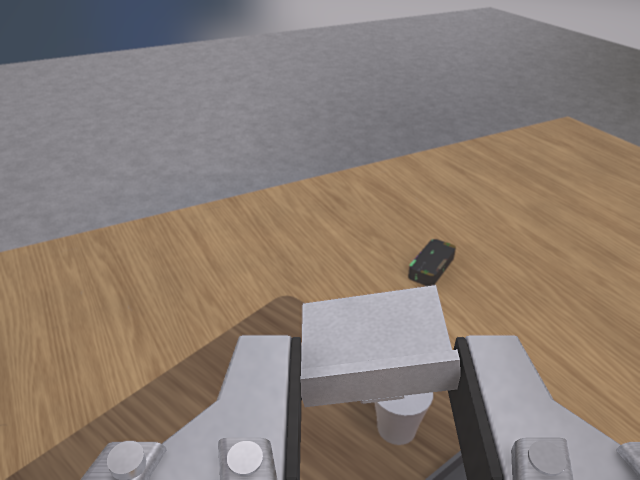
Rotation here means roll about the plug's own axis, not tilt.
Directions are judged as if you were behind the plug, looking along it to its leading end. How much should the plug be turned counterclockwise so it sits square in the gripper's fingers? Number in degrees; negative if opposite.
-11

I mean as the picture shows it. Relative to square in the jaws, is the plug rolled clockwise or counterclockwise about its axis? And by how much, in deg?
counterclockwise, 11°

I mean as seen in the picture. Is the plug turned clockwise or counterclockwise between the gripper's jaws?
counterclockwise

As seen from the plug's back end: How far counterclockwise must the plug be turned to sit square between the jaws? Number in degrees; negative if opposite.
-11
